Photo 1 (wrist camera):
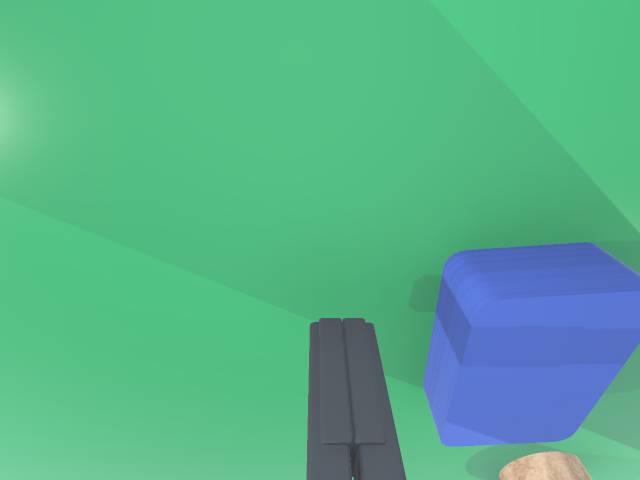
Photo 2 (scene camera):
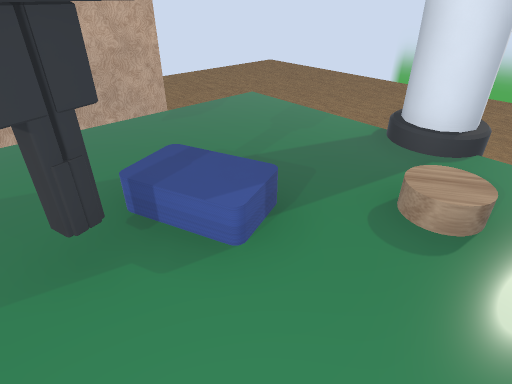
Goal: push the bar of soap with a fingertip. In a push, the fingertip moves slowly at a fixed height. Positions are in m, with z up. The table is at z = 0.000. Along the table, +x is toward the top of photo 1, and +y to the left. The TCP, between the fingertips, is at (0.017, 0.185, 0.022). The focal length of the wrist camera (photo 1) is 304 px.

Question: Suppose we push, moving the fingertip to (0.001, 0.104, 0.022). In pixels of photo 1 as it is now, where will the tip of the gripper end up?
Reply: (550, 362)

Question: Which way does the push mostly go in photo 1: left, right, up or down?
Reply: right

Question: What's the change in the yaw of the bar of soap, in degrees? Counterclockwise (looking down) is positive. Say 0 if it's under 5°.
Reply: -21

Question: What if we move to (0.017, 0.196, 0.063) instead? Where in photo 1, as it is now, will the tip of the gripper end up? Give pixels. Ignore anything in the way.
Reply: (304, 475)

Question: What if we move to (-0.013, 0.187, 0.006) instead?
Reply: (330, 352)

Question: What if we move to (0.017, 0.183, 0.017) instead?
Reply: (345, 325)

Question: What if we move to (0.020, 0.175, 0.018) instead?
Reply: (368, 321)

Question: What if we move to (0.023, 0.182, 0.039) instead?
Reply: (355, 368)
